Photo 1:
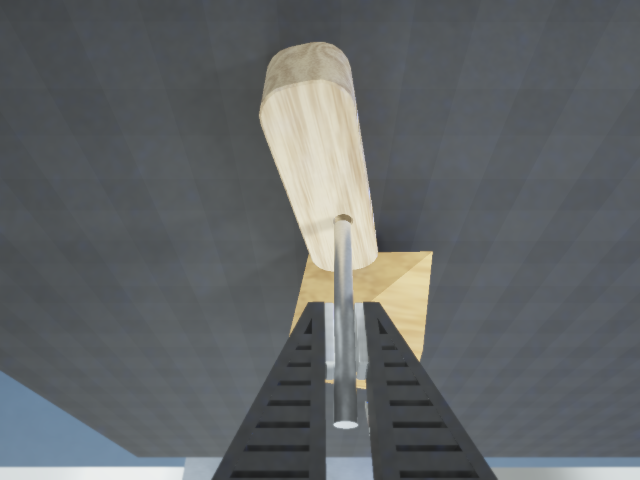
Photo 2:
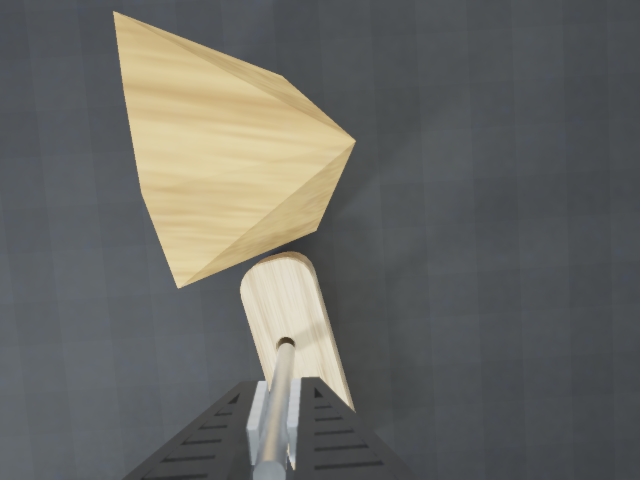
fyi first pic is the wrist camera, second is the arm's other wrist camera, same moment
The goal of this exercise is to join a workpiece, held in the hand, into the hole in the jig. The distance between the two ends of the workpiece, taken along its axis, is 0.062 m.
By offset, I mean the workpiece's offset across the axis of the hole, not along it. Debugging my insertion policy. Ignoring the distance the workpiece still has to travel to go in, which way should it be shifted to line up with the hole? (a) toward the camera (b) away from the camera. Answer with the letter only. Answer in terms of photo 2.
a
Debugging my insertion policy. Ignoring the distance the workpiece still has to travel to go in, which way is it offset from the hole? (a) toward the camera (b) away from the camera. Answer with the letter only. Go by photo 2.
b
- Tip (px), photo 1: (342, 226)
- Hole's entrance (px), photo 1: (343, 221)
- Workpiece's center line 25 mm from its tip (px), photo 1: (343, 290)
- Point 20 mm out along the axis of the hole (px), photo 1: (345, 269)
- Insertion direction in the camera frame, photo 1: [0.00, -0.76, 0.65]
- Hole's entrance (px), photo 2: (286, 346)
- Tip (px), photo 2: (286, 351)
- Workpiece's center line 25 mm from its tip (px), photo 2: (282, 384)
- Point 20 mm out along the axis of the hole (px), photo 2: (280, 369)
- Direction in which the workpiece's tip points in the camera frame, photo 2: [-0.04, -0.06, 1.00]
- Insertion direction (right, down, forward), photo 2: [-0.01, -0.07, 1.00]
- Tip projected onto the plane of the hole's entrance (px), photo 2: (287, 348)
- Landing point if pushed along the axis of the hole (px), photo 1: (342, 219)
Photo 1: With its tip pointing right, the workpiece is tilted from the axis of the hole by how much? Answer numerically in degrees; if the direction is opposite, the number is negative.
+1.4
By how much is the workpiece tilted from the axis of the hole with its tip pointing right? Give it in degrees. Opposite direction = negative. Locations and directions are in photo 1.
+1.4
